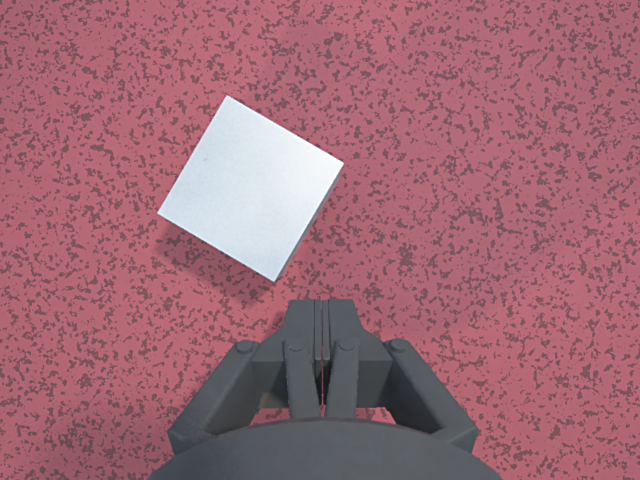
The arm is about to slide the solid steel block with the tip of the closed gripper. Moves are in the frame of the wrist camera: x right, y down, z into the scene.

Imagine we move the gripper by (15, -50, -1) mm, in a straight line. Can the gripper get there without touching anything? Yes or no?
No
